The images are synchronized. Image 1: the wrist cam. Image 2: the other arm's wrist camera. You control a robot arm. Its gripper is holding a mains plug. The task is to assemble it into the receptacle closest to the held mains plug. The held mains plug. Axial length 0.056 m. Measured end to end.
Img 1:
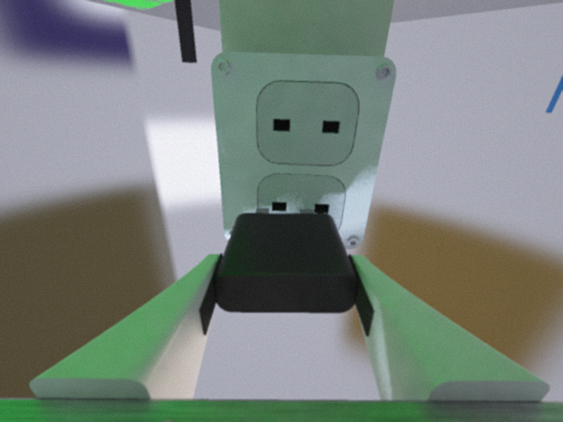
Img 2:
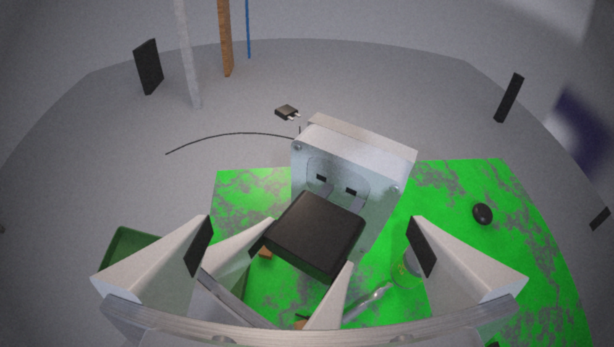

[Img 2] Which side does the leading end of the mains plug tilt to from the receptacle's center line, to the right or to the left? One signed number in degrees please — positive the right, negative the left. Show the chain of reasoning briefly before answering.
Leading end at (345,192)
50 mm back along its center line: (302,253)
If it were straight, that would be at (305,255)
The difference has a component of 3.8 px to the left
At about 1.9 px/mm, that's 3.8 / 1.9 = 2.0 mm
Its back end leans asin(2.0 / 50) = 2° that way, so its leading end points to the right
=> 2
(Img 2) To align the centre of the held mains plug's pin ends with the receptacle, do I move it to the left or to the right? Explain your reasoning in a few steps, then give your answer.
Leading end at (345,192), receptacle at (335,184)
Gap along the axis ≈ 3.6 mm
Pushed straight in, it lands at (347,188)
Its miss has a component of 11.8 px to the right
Scale that way ≈ 1.53 px/mm
Offset = 11.8 / 1.53 = 7.7 mm
=> left
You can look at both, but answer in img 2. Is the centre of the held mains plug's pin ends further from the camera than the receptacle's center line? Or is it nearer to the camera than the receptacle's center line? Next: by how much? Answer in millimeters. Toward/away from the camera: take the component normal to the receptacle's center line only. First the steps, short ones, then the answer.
Img 2: leading end at (345,192), receptacle at (335,184)
Img 1: leading end at (284,211), receptacle at (300,207)
Let g be the gap along the axis, d the offset away from img 2's camera, and s the offset to the right in img 2
s ≈ 7.7 mm
In img 2 it looks 0.9 mm out along the axis: 0.77 g + 0.64 d - 0.02 s = 0.9
In img 1 it looks 1.6 mm out along the axis: 0.43 g - 0.85 d - 0.3 s = 1.6
Solving: g = 3.7 mm, d = -2.8 mm
=> nearer, 2.8 mm
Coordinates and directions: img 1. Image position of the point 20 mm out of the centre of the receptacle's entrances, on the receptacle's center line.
(301,227)
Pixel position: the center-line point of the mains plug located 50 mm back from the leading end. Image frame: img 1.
(285,280)
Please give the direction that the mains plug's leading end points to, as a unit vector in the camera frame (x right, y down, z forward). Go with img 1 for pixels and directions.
[0.00, -0.43, 0.90]
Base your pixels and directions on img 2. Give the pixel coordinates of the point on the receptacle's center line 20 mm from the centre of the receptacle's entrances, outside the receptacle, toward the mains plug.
(321,205)
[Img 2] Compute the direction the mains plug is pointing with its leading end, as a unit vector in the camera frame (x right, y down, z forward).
[0.54, -0.59, 0.60]
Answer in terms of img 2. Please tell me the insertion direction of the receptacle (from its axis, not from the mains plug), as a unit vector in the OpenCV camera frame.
[0.50, -0.61, 0.61]
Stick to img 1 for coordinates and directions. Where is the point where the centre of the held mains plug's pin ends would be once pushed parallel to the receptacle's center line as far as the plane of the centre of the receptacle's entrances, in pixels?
(284,208)
